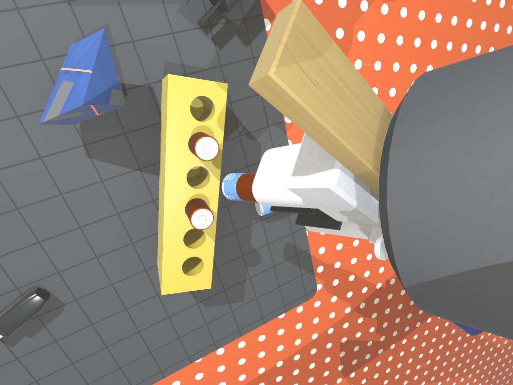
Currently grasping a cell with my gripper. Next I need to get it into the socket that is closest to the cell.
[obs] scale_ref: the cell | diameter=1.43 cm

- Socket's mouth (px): x=198, y=177
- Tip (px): x=232, y=186
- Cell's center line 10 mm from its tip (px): x=244, y=187
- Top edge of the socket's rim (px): x=197, y=166
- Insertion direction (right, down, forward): [-0.38, -0.28, 0.88]
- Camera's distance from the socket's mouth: 18.2 cm
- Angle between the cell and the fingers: 5°
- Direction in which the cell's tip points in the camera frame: [-0.67, -0.04, 0.74]
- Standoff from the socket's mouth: 36.3 mm
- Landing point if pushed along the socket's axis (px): x=215, y=171
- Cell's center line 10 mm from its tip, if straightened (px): x=238, y=191

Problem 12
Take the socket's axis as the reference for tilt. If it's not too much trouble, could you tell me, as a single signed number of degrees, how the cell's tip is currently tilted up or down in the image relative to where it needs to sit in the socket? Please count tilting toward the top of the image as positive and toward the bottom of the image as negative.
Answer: -10°

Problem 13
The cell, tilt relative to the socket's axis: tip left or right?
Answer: Left

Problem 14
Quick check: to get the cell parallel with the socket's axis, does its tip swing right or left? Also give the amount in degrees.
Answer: Right, 21°

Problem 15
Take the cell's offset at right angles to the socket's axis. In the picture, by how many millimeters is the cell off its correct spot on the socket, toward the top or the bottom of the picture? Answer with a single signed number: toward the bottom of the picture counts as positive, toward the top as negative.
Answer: -2.8 mm

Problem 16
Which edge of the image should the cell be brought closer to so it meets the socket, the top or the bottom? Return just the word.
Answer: bottom
